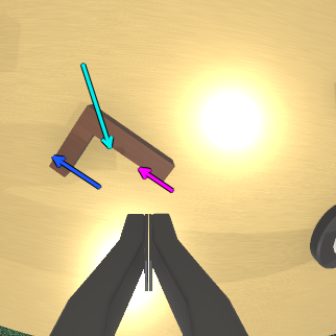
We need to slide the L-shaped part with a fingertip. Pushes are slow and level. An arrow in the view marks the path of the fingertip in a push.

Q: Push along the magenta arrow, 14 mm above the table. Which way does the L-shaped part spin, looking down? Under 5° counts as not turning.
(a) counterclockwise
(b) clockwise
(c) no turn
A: c
